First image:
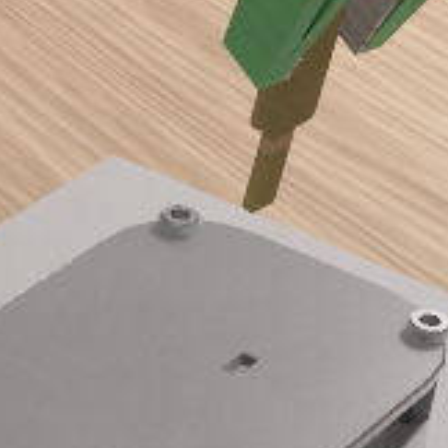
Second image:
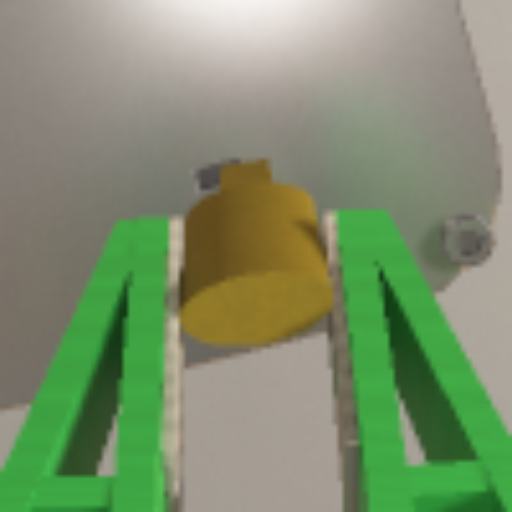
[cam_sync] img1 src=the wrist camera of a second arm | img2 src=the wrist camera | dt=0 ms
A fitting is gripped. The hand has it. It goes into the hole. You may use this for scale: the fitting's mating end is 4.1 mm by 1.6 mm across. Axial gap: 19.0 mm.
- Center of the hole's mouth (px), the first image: (240, 363)
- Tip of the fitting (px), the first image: (257, 205)
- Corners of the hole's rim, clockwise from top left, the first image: (222, 368), (243, 352), (258, 359), (237, 375)
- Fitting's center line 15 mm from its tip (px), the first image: (289, 94)
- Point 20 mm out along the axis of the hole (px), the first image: (264, 219)
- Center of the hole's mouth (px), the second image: (218, 175)
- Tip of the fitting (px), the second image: (245, 170)
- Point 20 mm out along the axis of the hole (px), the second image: (213, 218)
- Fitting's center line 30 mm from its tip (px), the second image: (255, 295)
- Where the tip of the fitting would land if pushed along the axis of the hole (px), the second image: (247, 135)
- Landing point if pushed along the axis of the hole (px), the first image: (235, 341)

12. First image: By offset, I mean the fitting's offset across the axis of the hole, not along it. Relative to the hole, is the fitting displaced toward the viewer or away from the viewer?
Away from the viewer

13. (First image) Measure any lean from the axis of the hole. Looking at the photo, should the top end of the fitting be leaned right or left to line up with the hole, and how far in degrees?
Left, 6°

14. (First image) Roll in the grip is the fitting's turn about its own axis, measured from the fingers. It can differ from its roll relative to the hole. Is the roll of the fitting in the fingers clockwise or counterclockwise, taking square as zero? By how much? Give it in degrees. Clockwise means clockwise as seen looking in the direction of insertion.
Hard to tell from this view: probably between 3 degrees clockwise and 26 degrees counterclockwise. A closer look or another angle would help.

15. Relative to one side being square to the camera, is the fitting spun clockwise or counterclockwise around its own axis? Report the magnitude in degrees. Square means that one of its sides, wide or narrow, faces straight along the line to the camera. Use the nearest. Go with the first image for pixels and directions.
Hard to tell from this view: somewhere between 53 degrees clockwise and 19 degrees clockwise. I'd look again from closer, or from another side.

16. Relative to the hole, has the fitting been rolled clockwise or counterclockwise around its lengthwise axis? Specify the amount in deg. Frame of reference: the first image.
Can't tell exactly from this view: probably between 29 degrees clockwise and 0 degrees. A closer look or another angle would help.

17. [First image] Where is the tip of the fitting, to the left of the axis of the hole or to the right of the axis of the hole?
Left

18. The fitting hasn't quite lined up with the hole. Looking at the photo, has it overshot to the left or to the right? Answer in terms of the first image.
It has overshot to the left.

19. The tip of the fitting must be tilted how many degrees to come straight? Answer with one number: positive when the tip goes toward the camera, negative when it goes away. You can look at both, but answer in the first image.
+3°

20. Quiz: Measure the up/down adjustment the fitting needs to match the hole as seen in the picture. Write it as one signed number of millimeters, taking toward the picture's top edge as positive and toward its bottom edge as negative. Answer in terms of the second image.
-4.0 mm

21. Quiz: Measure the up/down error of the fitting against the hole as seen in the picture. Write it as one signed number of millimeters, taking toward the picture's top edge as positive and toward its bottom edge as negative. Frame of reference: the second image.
+4.0 mm

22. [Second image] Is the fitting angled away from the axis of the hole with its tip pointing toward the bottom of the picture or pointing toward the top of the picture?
Up
